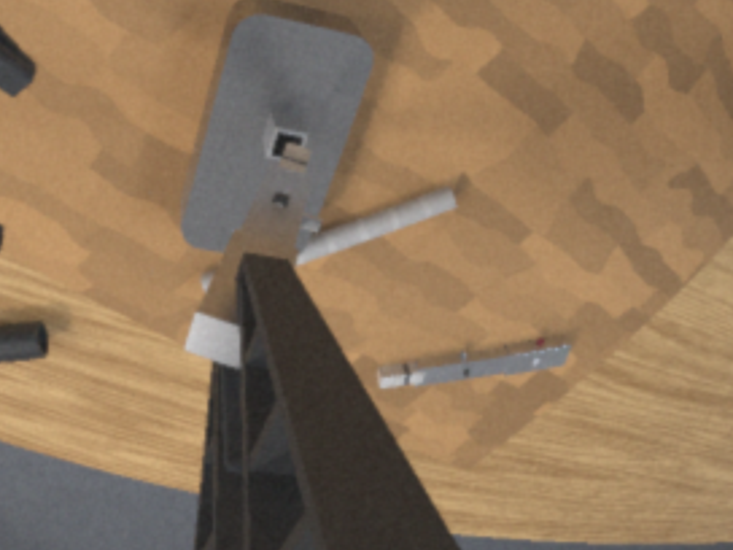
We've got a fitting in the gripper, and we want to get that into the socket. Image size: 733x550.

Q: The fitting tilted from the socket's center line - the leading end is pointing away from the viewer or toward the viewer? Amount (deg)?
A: Away, 14.0°
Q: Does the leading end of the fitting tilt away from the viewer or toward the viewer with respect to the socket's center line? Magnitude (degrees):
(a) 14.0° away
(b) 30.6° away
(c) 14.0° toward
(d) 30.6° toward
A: a
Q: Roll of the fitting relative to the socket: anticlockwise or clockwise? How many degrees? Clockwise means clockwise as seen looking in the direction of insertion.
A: Can't tell exactly from this view: somewhere between 24.0° clockwise and 7.0° anticlockwise. I'd look again from closer, or from another side.
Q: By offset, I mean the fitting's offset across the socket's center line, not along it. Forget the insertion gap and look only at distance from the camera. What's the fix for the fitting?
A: Move it away from the camera.
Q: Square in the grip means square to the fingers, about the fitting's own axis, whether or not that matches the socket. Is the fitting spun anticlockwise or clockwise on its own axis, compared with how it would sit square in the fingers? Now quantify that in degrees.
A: Can't tell exactly from this view: somewhere between 26.0° clockwise and 5.0° anticlockwise. I'd look again from closer, or from another side.
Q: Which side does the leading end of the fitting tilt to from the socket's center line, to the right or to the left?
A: Right
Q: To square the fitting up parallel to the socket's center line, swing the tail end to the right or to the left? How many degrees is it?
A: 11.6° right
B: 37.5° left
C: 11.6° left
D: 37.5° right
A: A
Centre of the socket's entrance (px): (287, 146)
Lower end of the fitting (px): (296, 156)
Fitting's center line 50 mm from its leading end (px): (270, 230)
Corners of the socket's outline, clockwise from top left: (278, 132), (304, 137), (296, 160), (270, 155)
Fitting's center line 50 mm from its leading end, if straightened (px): (326, 264)
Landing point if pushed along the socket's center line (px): (291, 140)
